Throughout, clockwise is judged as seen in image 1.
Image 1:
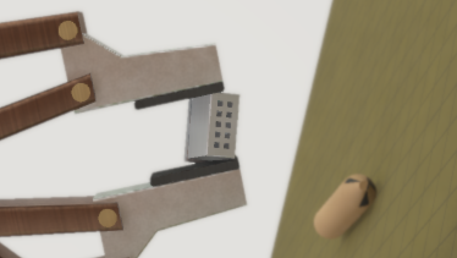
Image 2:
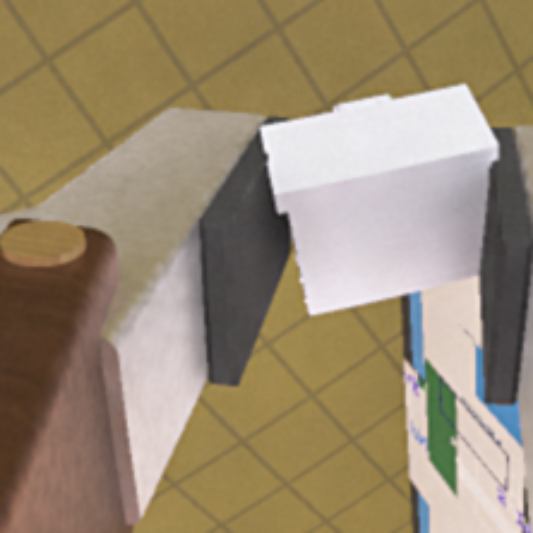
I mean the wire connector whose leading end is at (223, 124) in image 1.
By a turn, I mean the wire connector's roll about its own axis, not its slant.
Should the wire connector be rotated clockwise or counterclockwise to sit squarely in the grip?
counterclockwise

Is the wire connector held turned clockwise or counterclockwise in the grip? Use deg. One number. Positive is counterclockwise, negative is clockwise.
-18
